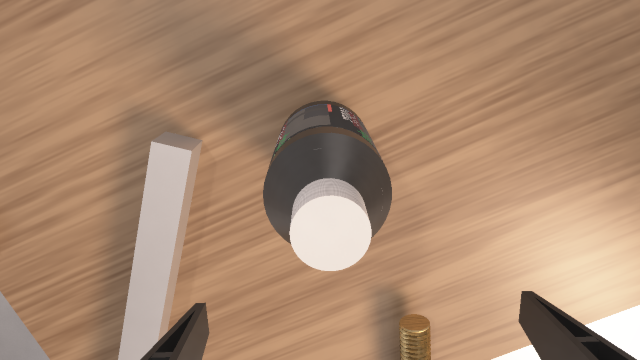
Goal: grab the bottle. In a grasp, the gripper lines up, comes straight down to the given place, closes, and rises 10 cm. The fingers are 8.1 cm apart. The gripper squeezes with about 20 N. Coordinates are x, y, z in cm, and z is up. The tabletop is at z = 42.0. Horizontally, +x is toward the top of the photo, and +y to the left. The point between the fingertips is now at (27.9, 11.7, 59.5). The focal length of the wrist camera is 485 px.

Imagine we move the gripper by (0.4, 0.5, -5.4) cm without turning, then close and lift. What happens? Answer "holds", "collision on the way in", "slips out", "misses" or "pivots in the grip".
holds

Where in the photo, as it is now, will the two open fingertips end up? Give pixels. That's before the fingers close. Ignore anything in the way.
(224, 223) and (447, 215)

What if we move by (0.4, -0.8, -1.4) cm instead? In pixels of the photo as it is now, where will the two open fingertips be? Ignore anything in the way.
(243, 278) and (528, 267)

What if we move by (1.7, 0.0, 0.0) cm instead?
(202, 257) and (528, 245)
